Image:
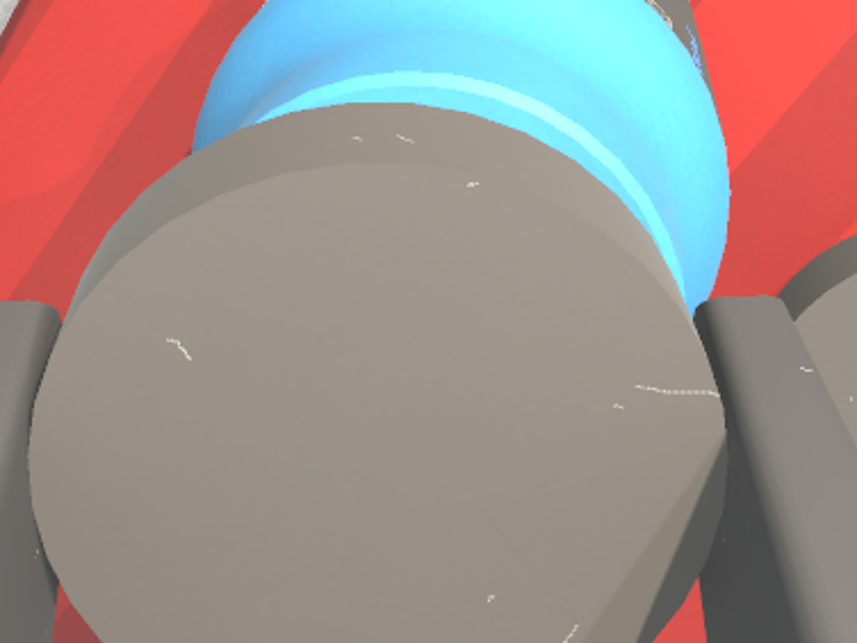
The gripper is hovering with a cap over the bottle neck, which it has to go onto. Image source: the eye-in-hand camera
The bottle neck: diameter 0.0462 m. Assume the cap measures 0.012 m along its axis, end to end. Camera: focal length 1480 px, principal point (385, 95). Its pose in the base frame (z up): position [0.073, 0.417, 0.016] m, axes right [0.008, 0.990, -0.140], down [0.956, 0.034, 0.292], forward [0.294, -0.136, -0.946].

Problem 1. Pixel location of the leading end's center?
(378, 395)

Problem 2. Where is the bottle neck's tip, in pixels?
(419, 328)

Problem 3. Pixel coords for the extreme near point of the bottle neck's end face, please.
(485, 96)

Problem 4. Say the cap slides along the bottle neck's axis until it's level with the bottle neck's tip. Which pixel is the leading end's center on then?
(399, 324)

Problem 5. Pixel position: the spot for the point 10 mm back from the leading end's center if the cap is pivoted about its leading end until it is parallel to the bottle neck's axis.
(358, 462)

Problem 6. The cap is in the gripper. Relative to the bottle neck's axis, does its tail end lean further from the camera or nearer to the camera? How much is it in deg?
Further, 1°

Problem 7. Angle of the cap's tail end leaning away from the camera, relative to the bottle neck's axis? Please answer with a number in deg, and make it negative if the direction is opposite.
1

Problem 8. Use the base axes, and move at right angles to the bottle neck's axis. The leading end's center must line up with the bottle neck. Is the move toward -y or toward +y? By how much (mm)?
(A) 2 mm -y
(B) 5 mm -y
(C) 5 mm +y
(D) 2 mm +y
D

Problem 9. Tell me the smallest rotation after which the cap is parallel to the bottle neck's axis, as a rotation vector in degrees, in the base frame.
[8, -4, 0]

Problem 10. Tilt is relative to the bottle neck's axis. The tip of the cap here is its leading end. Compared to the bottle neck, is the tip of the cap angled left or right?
Left.

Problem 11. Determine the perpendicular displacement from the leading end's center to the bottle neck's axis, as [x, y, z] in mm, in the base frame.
[0.2, 1.8, 0.0]

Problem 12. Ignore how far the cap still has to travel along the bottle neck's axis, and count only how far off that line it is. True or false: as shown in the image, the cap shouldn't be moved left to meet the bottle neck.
True

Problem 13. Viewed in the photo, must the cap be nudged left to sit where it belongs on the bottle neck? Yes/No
No
